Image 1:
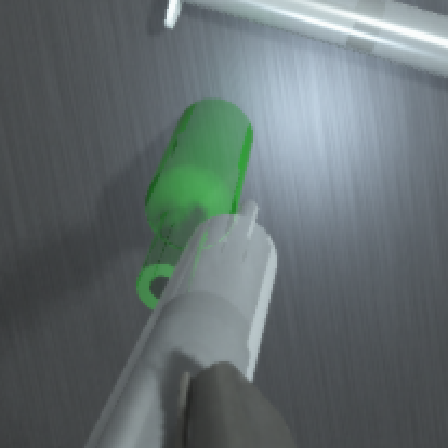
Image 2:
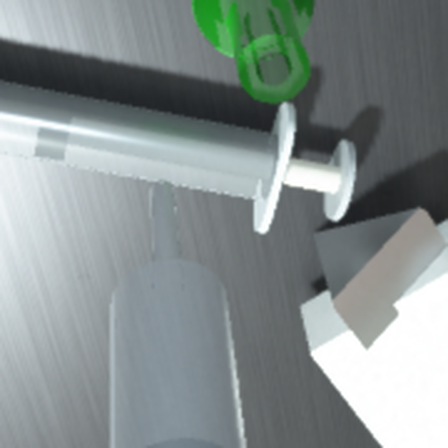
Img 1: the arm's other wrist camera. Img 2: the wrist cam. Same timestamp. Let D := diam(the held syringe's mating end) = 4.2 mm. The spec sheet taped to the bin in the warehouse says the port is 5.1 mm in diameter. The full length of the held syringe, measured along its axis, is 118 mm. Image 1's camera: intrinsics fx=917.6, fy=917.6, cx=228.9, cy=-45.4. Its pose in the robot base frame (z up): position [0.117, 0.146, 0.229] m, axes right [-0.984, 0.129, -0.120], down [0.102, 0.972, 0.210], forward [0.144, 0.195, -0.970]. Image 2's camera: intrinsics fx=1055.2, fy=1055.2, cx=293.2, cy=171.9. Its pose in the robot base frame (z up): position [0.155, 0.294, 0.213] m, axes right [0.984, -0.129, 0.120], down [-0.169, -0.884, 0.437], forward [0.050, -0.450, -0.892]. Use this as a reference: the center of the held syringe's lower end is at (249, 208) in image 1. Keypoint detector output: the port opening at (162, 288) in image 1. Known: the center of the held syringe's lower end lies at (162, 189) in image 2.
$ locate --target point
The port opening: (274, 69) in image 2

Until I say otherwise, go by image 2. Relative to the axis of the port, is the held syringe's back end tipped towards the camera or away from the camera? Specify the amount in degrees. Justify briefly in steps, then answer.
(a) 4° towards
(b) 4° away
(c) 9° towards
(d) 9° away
Tip at (162, 189)
30 mm back along its center line: (171, 332)
If it were straight, that would be at (164, 301)
The difference has a component of 33.3 px away from the camera
At about 6.89 px/mm, that's 33.3 / 6.89 = 4.8 mm
Its back end leans asin(4.8 / 30) = 9° that way, so its tip points towards the camera
So: d
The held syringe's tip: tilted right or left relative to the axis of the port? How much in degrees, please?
0°
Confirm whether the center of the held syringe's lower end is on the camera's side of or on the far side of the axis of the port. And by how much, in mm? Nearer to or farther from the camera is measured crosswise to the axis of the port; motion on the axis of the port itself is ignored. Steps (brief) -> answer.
Image 2: tip at (162, 189), port at (274, 69)
Image 1: tip at (249, 208), port at (162, 288)
Let g be the gap along the axis, d the offset away from image 2's camera, and s the offset to the right in image 2
s ≈ -18.2 mm
In image 2 it looks 12.1 mm out along the axis: 0.36 g + 0.92 d + 0.16 s = 12.1
In image 1 it looks -18.0 mm out along the axis: 0.56 g - 0.76 d + 0.33 s = -18.0
Solving: g = 0.5 mm, d = 16.1 mm
So: Far side, 16.1 mm
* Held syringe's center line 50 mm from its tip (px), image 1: (205, 332)
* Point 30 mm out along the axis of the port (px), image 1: (126, 393)
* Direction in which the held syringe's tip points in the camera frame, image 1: [0.14, -0.05, 0.99]
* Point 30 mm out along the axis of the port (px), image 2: (300, 159)
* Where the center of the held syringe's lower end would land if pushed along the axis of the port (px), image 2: (162, 188)
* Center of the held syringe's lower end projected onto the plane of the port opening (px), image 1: (249, 207)
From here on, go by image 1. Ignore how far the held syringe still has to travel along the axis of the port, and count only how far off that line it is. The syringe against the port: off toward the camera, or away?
toward the camera
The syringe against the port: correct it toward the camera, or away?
away
